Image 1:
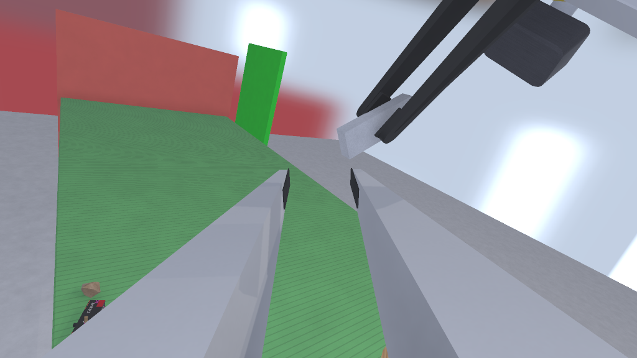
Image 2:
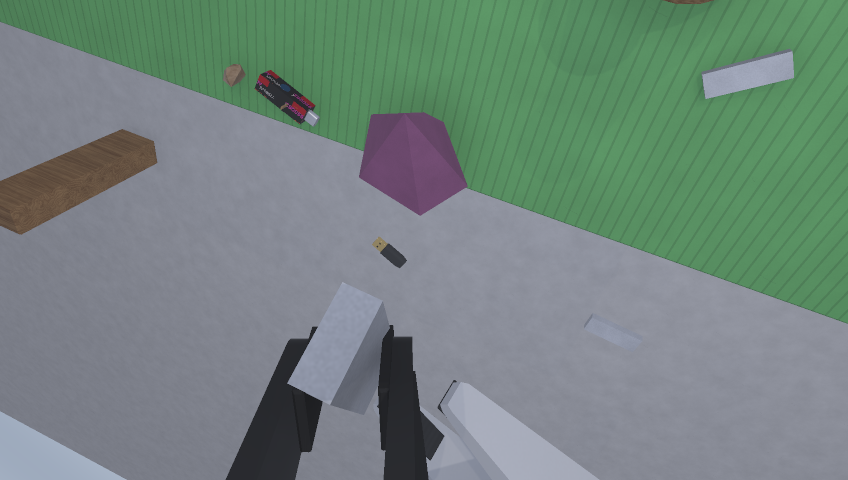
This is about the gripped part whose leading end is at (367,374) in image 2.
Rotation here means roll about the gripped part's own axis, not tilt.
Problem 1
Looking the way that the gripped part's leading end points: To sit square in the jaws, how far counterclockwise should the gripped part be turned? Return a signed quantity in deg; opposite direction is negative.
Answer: 26

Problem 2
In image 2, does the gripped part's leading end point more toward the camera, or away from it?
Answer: Away
